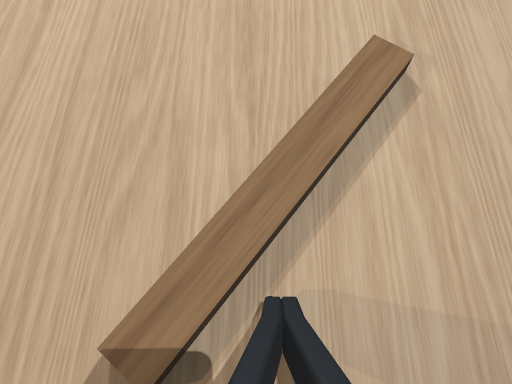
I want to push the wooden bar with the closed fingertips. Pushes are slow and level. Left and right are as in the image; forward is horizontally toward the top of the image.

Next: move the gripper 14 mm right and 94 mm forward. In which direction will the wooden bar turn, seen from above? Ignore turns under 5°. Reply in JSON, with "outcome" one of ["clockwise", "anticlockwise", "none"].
{"outcome": "none"}
